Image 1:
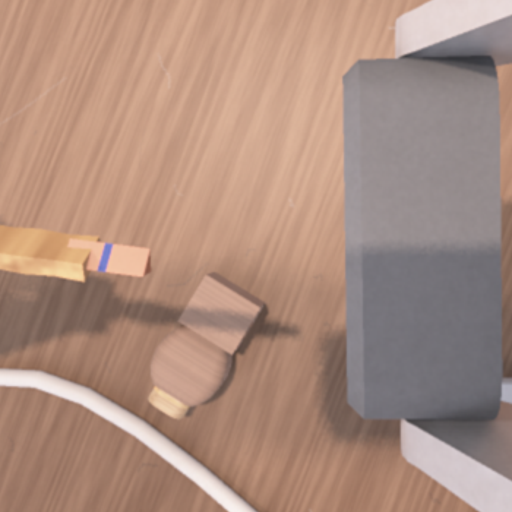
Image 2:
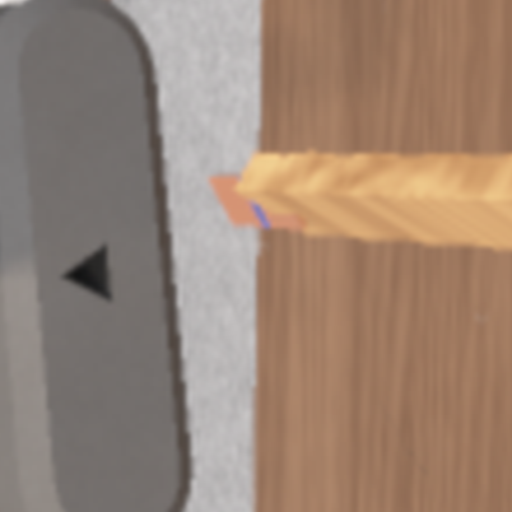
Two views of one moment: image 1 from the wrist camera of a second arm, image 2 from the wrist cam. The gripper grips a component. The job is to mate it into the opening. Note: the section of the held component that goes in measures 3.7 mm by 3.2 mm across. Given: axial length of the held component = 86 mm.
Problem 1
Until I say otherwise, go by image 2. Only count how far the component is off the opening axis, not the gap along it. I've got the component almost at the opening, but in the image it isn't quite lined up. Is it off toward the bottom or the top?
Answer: top

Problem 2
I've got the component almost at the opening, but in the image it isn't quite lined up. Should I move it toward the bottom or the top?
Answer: bottom

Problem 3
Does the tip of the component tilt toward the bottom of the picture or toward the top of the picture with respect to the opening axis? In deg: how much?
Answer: up, 8°

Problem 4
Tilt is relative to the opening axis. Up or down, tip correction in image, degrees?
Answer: Down 8°

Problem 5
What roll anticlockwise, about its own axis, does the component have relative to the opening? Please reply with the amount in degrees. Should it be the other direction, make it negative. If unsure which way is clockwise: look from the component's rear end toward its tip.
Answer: -32
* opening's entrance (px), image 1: (345, 238)
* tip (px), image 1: (148, 265)
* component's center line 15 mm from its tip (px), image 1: (29, 250)
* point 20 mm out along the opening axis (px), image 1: (179, 240)
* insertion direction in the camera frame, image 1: [1.00, -0.01, -0.07]
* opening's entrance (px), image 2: (93, 274)
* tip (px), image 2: (231, 192)
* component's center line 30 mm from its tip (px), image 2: (479, 201)
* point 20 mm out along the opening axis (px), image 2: (208, 246)
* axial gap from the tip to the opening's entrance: 24.0 mm
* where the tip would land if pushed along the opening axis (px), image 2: (92, 231)
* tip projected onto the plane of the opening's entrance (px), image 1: (345, 264)
